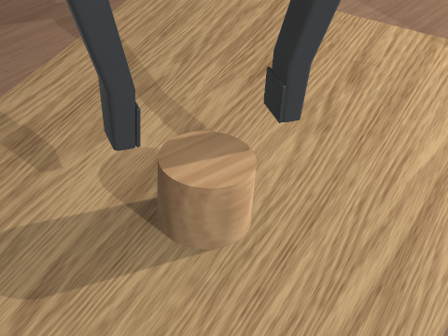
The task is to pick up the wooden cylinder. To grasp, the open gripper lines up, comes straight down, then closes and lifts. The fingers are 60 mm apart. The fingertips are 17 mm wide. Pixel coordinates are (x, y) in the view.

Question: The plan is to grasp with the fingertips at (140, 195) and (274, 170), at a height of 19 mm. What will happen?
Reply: It's held firmly, and lifts cleanly.
